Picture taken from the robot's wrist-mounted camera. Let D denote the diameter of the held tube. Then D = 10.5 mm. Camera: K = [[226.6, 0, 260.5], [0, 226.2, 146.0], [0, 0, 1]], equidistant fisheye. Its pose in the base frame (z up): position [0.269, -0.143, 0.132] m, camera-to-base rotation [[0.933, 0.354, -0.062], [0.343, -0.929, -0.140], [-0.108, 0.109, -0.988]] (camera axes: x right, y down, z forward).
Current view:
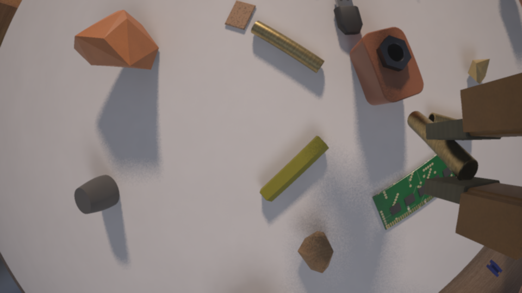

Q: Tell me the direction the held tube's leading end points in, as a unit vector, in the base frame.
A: [-0.06, 0.36, -0.93]
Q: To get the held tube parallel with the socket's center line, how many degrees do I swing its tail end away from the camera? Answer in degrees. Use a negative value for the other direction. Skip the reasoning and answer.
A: 10
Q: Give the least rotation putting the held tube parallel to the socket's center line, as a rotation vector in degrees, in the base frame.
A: [-21, -4, 0]
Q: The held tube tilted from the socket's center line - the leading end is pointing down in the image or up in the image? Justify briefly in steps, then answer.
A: Leading end at (415,119)
50 mm back along its center line: (464,166)
If it were straight, that would be at (478,120)
The difference has a component of 40.4 px down in the image
At about 2.54 px/mm, that's 40.4 / 2.54 = 15.9 mm
Its tail end leans asin(15.9 / 50) = 19° that way, so its leading end points up in the image
=> up
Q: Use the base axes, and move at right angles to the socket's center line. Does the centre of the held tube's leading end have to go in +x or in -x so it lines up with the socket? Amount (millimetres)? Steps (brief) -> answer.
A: Move down in the image ≈ -39.8 mm, along [0.62, -0.79, 0.00]
Move away from the camera ≈ 3.4 mm, along [0.79, 0.62, 0.00]
x: -39.8 × 0.62 + 3.4 × 0.79 = -22.0 mm
=> -x, 22.0 mm
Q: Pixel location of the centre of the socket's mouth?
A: (396,52)
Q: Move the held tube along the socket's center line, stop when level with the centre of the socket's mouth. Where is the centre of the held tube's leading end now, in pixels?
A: (412,119)
